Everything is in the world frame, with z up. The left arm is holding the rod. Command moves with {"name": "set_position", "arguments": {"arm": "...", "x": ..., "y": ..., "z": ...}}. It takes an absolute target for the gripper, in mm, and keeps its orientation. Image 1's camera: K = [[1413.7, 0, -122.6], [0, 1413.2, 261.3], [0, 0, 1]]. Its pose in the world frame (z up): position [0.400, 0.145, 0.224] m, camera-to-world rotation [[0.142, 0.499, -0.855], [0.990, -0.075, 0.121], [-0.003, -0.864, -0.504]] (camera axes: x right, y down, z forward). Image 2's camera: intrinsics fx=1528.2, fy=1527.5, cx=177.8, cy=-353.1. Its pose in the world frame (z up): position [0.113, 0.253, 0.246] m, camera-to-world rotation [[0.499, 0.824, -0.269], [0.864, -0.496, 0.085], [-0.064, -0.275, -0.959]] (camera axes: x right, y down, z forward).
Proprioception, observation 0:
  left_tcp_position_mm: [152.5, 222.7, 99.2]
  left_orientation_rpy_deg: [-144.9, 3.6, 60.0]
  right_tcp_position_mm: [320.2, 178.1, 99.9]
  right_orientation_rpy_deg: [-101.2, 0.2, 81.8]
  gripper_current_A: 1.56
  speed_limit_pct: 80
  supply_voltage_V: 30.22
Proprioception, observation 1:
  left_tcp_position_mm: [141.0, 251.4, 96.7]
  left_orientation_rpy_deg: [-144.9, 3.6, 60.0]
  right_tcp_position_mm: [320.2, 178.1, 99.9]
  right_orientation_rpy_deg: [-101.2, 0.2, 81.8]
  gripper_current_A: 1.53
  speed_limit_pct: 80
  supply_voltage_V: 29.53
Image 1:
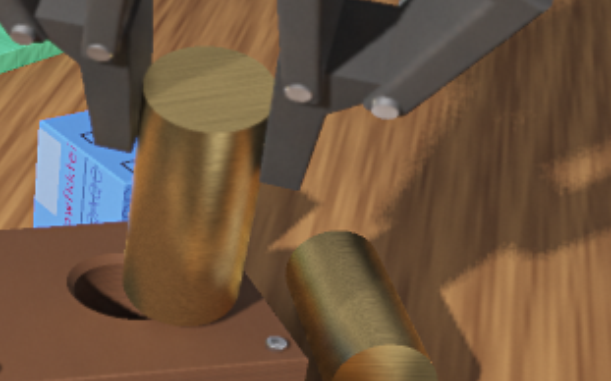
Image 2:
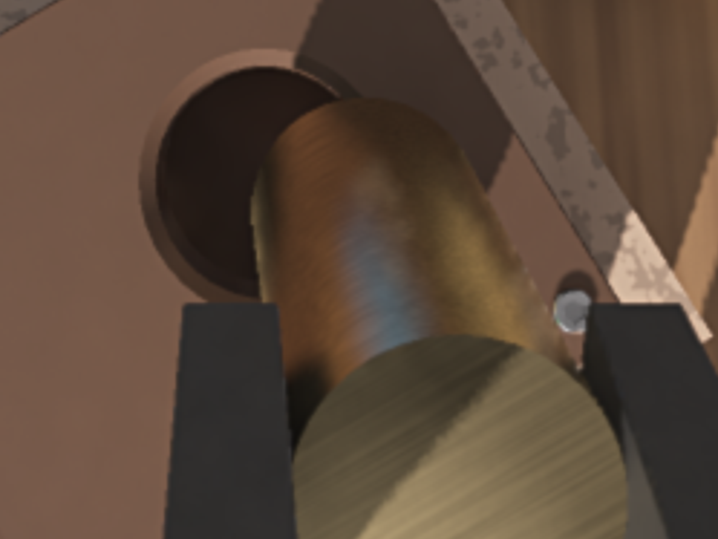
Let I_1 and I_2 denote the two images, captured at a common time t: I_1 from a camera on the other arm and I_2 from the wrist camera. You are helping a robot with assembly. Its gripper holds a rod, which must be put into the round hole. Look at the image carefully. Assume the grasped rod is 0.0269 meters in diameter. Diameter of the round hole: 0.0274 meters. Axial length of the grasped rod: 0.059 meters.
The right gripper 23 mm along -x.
{"name": "set_position", "arguments": {"arm": "right", "x": 297.2, "y": 178.1, "z": 99.9}}
